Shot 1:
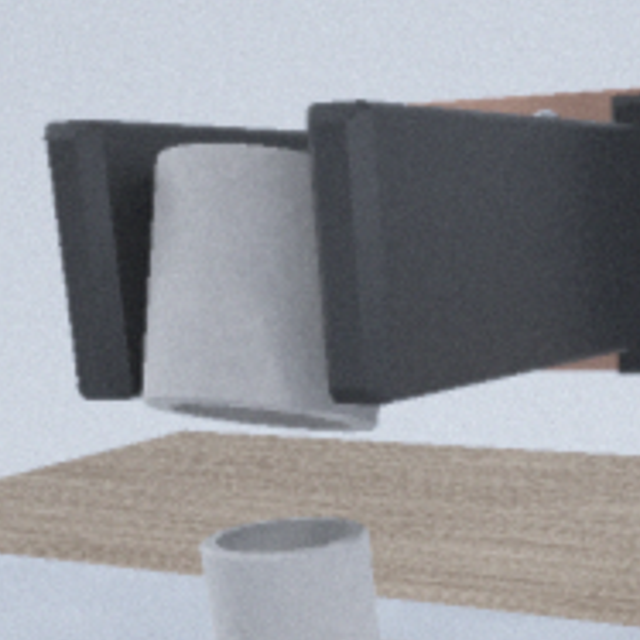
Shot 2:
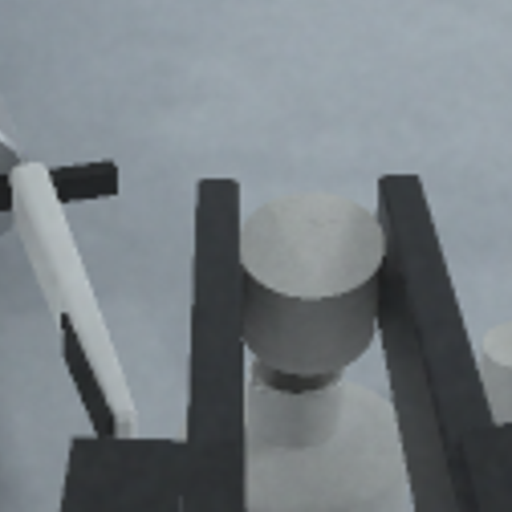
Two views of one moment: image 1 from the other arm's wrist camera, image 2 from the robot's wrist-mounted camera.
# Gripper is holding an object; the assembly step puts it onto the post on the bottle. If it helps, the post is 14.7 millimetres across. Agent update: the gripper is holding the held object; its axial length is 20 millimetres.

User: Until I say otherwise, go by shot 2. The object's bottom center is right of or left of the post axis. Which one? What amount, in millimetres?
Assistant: 1.4 mm right

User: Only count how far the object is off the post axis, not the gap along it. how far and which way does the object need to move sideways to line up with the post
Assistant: 1.4 mm left
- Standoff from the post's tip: 10.2 mm

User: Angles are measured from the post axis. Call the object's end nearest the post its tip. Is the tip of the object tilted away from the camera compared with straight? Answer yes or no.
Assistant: yes

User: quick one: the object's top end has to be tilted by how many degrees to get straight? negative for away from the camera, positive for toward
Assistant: -18°
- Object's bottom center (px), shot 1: [261, 417]
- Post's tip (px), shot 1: [284, 535]
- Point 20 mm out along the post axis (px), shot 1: [254, 301]
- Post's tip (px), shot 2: [296, 369]

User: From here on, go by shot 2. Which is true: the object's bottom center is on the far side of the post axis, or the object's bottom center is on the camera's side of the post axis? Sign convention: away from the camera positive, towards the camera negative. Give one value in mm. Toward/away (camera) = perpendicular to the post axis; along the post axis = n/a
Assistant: -0.7

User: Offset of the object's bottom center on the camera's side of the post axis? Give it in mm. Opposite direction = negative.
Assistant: 0.7
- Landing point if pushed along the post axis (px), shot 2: [306, 372]
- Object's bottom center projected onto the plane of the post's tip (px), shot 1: [276, 532]
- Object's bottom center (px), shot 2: [308, 323]
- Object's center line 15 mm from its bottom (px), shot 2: [310, 265]

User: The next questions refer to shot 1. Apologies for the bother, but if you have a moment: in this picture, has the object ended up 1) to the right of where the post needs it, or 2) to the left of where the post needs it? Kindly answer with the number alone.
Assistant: 2

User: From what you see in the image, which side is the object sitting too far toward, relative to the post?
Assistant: The left

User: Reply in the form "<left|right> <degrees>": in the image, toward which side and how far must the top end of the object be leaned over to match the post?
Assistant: left 11

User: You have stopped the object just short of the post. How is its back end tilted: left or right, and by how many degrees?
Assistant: Right, 11°
